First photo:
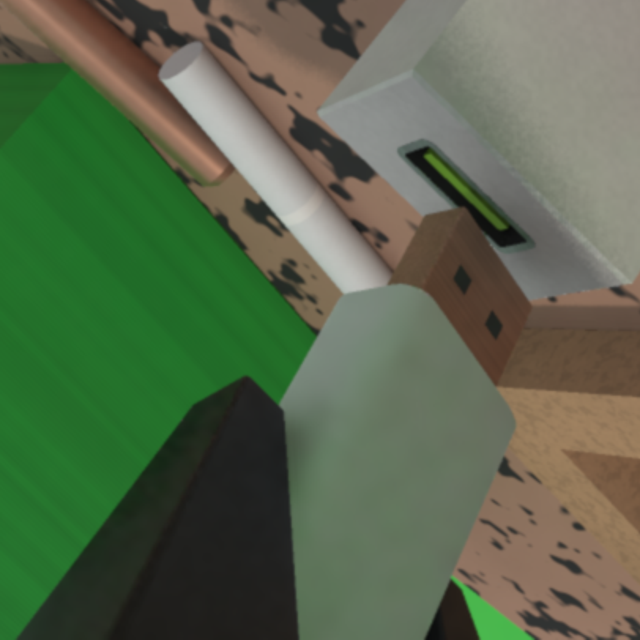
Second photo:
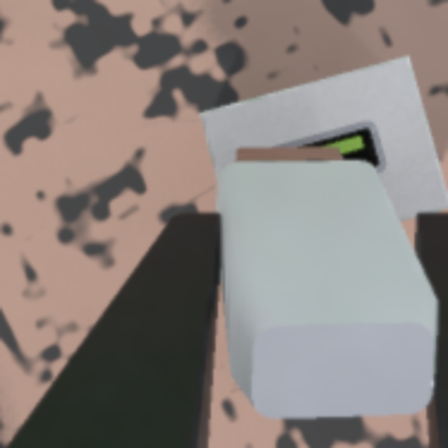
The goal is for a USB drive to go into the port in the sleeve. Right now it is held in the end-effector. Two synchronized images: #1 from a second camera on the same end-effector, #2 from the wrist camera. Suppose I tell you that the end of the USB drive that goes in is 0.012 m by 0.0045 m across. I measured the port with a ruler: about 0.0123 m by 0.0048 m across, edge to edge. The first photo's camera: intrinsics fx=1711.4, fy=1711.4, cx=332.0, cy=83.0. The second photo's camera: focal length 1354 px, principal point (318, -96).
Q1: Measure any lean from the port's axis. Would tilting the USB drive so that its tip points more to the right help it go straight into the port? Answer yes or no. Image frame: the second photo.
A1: yes
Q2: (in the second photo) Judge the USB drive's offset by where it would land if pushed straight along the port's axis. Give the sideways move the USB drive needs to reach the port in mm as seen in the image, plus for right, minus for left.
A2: +4.6 mm
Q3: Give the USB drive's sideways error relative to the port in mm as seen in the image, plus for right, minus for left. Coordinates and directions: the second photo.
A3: -4.6 mm
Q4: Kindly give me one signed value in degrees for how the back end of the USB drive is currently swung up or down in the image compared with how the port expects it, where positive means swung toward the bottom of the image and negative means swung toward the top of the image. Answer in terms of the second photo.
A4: +18°
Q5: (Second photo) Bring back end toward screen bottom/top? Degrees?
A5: Toward screen top, 18°
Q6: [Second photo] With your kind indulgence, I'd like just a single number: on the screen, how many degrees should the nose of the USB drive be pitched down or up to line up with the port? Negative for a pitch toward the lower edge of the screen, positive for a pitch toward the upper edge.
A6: -18°
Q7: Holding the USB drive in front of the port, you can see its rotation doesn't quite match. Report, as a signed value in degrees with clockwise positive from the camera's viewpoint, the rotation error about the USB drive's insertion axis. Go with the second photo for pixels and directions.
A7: +15 degrees
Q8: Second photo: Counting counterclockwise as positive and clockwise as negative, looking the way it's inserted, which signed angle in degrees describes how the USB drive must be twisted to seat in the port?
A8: 15°
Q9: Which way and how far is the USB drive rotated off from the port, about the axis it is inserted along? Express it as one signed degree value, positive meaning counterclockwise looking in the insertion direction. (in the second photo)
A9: -15°
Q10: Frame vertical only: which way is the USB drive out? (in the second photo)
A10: Toward the bottom
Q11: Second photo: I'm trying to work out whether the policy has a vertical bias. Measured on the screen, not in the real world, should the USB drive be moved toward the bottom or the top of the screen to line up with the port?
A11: Top
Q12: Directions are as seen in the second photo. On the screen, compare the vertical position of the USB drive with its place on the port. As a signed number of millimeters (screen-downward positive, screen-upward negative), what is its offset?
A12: +0.6 mm
